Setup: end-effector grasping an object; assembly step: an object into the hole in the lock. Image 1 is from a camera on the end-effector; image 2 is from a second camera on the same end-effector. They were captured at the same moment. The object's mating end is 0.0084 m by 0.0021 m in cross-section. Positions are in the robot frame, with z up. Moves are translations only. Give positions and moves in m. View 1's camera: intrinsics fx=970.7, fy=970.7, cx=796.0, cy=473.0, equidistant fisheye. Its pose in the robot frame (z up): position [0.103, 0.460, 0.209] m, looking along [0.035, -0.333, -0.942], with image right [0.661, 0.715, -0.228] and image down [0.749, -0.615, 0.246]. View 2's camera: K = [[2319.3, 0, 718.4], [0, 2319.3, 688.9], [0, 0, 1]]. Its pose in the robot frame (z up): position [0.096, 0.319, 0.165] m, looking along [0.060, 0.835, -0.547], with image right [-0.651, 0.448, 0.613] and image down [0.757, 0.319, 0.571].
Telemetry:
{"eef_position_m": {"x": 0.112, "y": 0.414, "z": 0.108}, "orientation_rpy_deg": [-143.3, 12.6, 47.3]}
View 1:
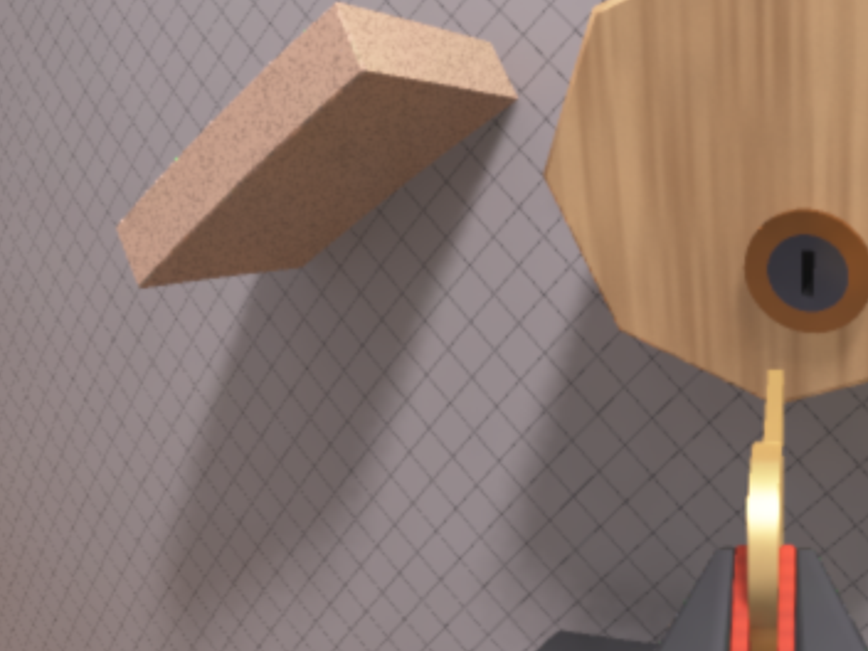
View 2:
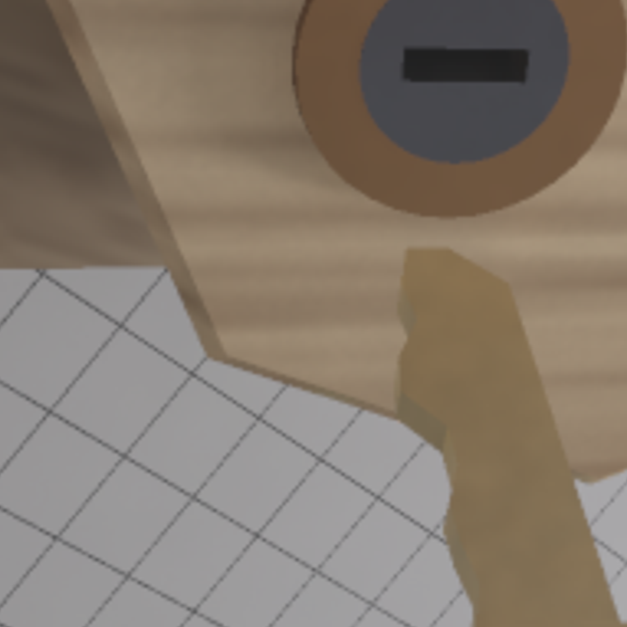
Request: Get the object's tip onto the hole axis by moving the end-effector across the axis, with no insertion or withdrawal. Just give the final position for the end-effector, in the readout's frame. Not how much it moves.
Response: {"x": 0.106, "y": 0.419, "z": 0.111}

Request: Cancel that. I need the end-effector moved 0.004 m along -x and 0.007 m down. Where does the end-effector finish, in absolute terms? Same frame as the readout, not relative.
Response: {"x": 0.108, "y": 0.414, "z": 0.101}

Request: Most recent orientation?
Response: [-143.3, 12.6, 47.3]
